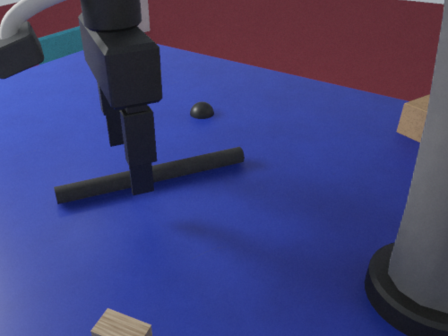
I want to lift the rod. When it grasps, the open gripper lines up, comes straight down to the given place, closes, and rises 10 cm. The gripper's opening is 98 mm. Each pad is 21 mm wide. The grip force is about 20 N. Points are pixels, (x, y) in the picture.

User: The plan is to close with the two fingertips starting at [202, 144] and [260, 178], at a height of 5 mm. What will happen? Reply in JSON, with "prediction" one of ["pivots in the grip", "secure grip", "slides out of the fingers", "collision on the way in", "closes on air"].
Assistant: {"prediction": "secure grip"}
